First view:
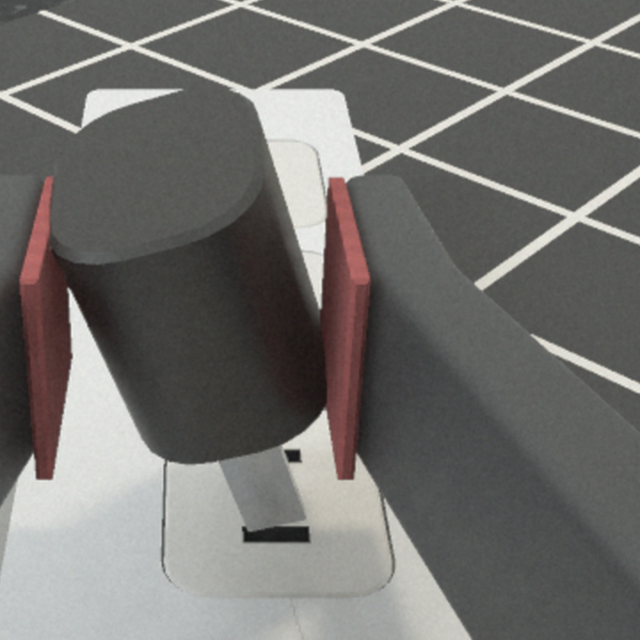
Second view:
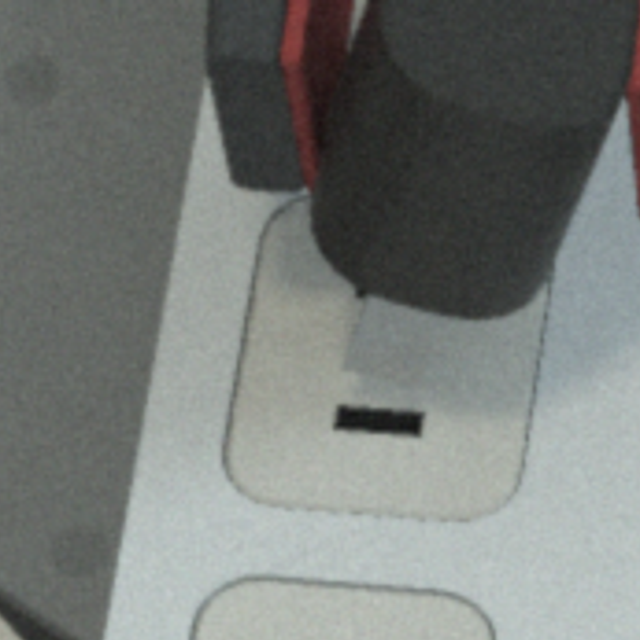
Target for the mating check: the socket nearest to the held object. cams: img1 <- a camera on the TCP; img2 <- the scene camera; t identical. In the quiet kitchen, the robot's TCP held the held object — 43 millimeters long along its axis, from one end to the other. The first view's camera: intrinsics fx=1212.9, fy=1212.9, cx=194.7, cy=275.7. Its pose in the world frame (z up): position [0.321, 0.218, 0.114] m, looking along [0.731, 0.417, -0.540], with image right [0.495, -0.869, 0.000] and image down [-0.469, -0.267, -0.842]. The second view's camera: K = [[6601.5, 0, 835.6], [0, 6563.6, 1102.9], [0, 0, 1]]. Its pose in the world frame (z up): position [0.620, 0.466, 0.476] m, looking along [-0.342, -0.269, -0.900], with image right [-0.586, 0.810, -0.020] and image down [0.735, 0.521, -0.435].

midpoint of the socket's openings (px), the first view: (272, 493)
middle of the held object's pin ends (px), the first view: (273, 476)
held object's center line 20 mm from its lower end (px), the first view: (222, 346)
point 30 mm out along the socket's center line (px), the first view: (283, 266)
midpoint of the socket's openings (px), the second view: (389, 354)
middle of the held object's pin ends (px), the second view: (389, 313)
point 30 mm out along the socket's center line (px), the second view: (358, 147)
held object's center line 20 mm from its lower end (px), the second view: (447, 166)
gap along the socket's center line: 4 mm
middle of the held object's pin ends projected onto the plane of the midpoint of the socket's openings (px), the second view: (393, 339)
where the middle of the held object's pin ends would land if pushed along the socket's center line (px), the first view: (272, 503)
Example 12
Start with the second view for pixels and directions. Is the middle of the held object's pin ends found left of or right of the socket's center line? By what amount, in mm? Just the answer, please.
1 mm right
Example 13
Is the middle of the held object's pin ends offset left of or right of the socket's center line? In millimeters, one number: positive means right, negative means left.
1
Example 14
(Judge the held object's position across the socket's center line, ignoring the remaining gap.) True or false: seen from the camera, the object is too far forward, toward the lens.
False
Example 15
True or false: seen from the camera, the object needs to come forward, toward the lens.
True
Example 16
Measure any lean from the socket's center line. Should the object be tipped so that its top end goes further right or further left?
left
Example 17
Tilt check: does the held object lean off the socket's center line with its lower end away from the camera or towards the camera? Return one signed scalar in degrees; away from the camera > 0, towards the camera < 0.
-1.4
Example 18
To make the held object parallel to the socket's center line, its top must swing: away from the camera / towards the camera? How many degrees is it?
1.4° towards
